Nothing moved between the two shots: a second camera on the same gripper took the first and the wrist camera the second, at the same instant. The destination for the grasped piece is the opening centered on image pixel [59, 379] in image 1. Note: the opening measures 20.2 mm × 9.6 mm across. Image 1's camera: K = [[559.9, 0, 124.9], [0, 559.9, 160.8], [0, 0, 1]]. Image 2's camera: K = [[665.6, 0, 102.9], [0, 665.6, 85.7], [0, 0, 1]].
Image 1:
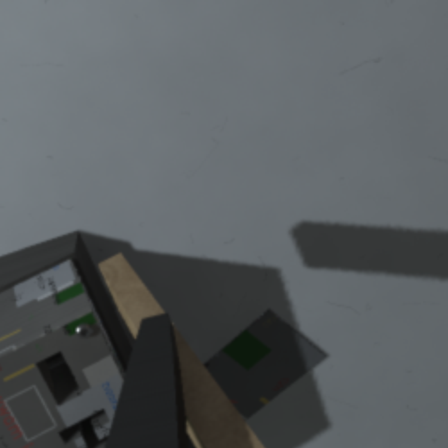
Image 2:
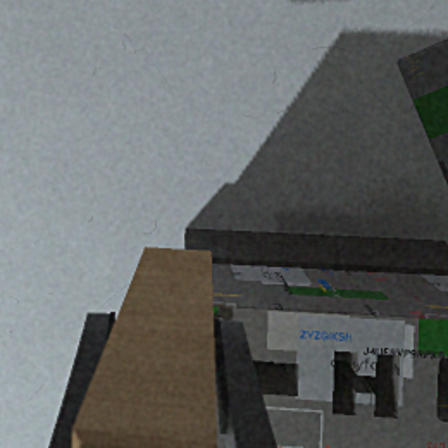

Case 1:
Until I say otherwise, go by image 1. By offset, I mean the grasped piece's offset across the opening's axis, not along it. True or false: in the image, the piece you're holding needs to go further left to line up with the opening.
True
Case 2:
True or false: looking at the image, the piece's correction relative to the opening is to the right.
False
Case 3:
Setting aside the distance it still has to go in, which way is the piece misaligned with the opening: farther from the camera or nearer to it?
Nearer
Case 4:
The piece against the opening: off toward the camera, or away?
toward the camera
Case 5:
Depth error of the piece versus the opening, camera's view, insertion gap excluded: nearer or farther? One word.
nearer
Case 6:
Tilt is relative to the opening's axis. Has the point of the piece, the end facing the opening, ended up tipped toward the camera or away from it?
Away from it
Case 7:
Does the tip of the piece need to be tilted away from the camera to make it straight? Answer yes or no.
no
